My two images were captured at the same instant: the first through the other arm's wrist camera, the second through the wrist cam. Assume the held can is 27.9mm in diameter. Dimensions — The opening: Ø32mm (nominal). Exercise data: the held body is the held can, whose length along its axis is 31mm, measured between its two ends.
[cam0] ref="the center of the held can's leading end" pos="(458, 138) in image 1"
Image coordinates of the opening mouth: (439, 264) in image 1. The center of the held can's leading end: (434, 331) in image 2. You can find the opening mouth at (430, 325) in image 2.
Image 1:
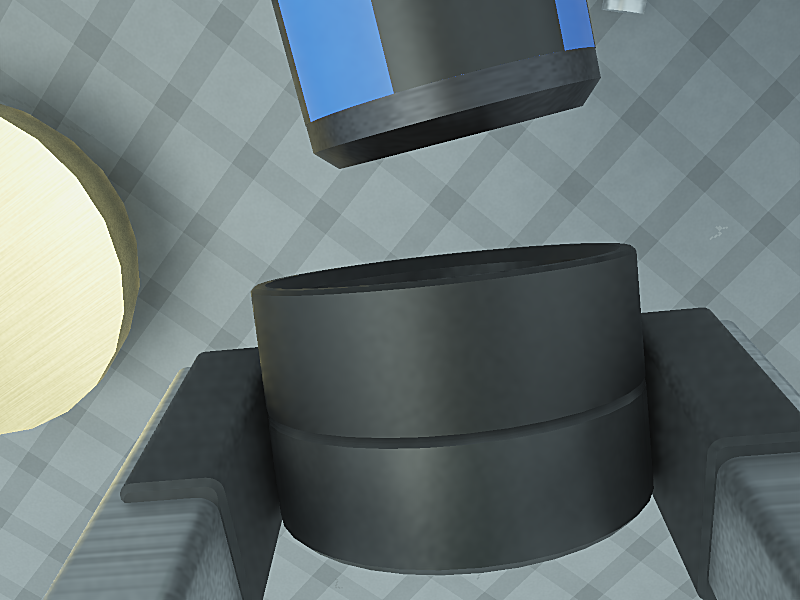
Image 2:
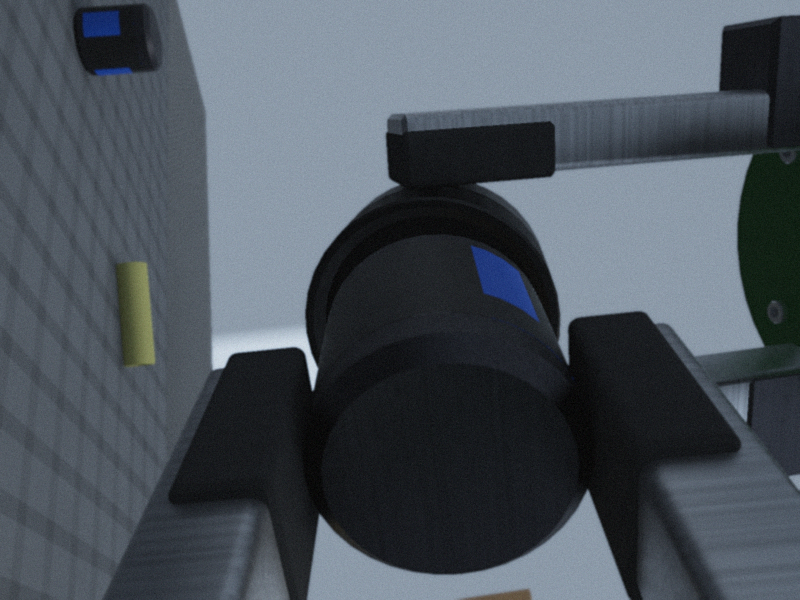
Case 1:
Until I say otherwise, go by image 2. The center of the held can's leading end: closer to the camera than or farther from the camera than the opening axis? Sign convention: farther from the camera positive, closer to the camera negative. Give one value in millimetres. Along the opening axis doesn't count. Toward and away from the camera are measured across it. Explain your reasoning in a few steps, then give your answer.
Image 2: leading end at (434, 331), opening at (430, 325)
Image 1: leading end at (458, 138), opening at (439, 264)
Let g be the gap along the axis, d the offset away from image 2's camera, and s the offset to the right in image 2
s ≈ 0.7 mm
In image 2 it looks 0.6 mm out along the axis: 0.32 g + 0.95 d - 0.01 s = 0.6
In image 1 it looks 11.9 mm out along the axis: 1.0 g + 0.01 d - 0.06 s = 11.9
Solving: g = 12.0 mm, d = -3.4 mm
Answer: -3.4
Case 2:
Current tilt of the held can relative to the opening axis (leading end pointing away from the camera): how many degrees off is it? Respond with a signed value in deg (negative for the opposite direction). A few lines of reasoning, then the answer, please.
If it were straight, the held can would be seen about 19° from end-on
It's seen about 26° from end-on
Its rear end leans 26 - 19 = 7° farther from the camera, so its leading end points closer to the camera
Answer: -7
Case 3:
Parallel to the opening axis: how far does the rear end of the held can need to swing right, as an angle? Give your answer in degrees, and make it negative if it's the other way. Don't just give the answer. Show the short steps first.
Leading end at (434, 331)
30 mm back along its center line: (449, 470)
If it were straight, that would be at (415, 434)
The difference has a component of 40.0 px right
At about 10.77 px/mm, that's 40.0 / 10.77 = 3.7 mm
Its rear end leans asin(3.7 / 30) = 7° that way, so its leading end points left
Answer: -7
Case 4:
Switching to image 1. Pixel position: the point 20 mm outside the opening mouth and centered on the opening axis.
(418, 60)
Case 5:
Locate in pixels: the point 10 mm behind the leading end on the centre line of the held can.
(433, 32)
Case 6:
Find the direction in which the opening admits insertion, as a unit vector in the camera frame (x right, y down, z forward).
[0.11, 0.99, 0.12]
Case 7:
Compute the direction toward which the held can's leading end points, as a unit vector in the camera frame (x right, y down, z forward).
[0.25, 0.95, 0.20]
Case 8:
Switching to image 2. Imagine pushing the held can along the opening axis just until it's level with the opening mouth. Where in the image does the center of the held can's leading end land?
(439, 305)
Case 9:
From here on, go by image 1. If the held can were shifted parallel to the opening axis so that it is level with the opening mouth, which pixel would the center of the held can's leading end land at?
(470, 261)
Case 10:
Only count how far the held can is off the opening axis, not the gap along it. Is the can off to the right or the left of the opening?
It's off to the right.
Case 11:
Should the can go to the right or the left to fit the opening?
It should go to the left.
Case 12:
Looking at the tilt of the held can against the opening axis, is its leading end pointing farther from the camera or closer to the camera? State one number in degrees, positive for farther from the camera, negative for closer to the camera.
6
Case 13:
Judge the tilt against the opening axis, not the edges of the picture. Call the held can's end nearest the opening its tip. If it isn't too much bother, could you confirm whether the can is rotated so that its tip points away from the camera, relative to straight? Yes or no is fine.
Yes
